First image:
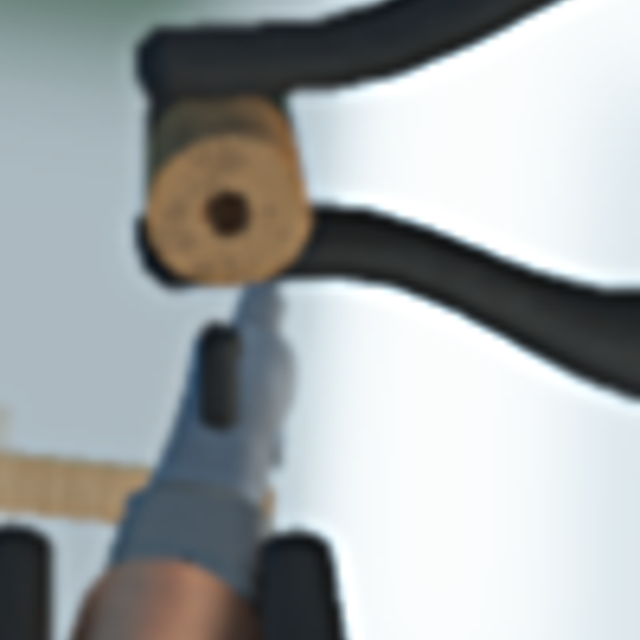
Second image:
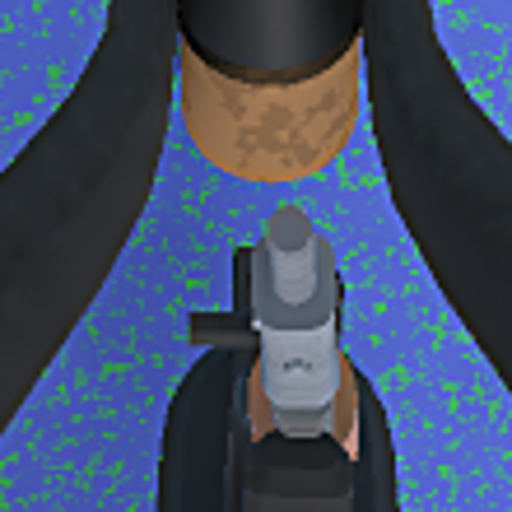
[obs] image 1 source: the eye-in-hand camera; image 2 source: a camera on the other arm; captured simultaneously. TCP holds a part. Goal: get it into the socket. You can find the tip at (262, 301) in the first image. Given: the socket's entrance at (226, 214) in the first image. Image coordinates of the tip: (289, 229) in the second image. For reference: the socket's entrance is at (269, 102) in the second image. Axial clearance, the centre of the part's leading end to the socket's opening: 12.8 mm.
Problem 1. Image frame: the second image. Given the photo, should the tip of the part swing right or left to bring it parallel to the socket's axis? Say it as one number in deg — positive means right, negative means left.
+2
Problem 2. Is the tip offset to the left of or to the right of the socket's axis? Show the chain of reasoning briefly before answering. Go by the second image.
Tip at (289, 229), socket at (269, 102)
Gap along the axis ≈ 12.8 mm
Pushed straight in, it lands at (290, 129)
Its miss has a component of 20.2 px right
Scale that way ≈ 11.8 px/mm
Offset = 20.2 / 11.8 = 1.7 mm
=> Right
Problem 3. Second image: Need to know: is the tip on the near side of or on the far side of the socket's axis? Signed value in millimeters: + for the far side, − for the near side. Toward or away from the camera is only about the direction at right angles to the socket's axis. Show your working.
The second image: tip at (289, 229), socket at (269, 102)
The first image: tip at (262, 301), socket at (226, 214)
Let g be the gap along the axis, d the offset away from the second image's camera, and s the offset to the right in the second image
s ≈ 1.7 mm
In the second image it looks 9.8 mm out along the axis: 0.61 g - 0.79 d + 0.01 s = 9.8
In the first image it looks 2.3 mm across the axis (right is positive): -1.0 d - 0.08 s = 2.3
Solving: g = 12.9 mm, d = -2.4 mm
=> -2.4
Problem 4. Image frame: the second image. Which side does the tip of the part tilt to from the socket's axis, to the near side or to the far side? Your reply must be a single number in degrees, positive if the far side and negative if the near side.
-11
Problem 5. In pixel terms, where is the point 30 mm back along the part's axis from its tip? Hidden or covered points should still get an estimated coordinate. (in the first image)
(199, 532)
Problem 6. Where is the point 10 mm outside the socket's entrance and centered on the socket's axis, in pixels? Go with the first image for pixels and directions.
(231, 266)
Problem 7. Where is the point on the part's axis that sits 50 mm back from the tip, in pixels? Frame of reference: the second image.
(305, 427)
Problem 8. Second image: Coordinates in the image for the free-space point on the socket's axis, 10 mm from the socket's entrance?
(270, 180)
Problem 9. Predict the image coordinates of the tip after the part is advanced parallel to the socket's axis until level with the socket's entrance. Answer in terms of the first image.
(254, 231)
